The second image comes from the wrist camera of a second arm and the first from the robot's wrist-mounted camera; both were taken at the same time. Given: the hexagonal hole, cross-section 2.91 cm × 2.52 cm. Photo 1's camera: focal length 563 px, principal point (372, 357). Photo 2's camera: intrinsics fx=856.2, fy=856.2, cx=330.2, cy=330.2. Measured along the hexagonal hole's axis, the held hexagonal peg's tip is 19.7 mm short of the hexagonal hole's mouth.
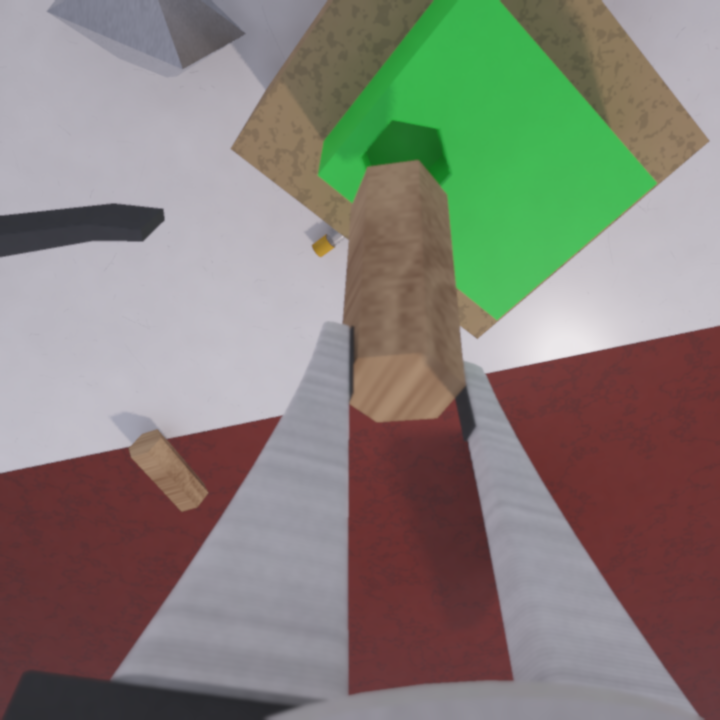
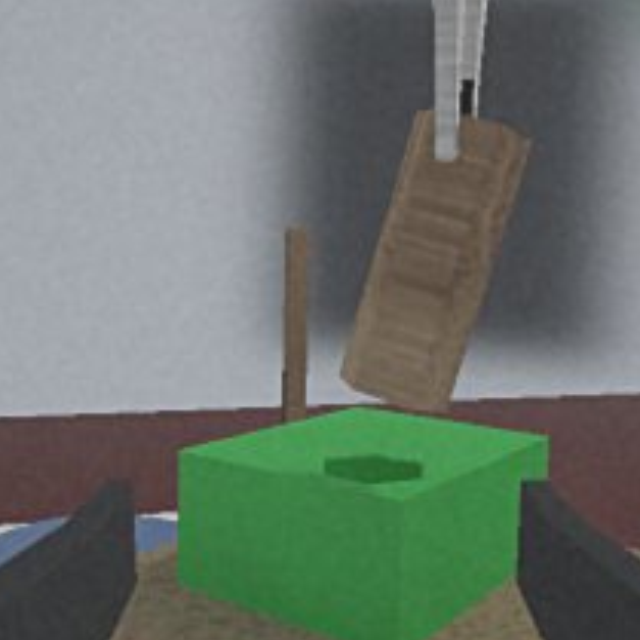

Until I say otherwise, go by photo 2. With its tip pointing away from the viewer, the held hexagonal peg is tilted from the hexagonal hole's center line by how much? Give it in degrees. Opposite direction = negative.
0
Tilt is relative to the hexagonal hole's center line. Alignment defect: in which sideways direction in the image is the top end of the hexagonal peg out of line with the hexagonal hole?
Right
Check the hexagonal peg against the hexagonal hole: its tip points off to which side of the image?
Left
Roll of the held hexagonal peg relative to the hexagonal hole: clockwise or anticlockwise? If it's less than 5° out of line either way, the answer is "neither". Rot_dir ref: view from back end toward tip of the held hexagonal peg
Anticlockwise
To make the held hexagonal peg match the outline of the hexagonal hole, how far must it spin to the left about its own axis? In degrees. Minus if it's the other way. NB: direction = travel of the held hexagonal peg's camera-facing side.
+20
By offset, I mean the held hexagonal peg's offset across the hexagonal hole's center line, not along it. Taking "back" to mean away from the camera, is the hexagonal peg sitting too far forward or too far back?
too far forward
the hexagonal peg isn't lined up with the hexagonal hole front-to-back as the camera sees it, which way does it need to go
back, away from the camera
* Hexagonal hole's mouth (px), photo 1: (406, 165)
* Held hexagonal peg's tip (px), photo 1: (398, 200)
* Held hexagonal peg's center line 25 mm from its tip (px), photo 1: (399, 257)
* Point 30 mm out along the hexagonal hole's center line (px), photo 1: (413, 201)
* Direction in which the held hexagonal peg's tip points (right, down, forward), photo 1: [0.02, -0.78, 0.62]
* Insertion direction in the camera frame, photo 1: [-0.02, -0.60, 0.80]
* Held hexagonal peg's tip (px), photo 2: (391, 394)
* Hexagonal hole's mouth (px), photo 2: (371, 467)
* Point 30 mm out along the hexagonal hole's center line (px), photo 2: (375, 350)
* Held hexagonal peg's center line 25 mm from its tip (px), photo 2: (421, 297)
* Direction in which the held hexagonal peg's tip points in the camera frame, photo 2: [-0.28, 0.95, 0.11]
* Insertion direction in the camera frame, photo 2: [-0.03, 0.99, 0.10]
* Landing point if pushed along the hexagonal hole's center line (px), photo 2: (388, 471)
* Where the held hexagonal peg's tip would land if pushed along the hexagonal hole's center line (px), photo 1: (395, 177)
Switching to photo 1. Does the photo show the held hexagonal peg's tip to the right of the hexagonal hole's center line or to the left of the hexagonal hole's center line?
Left
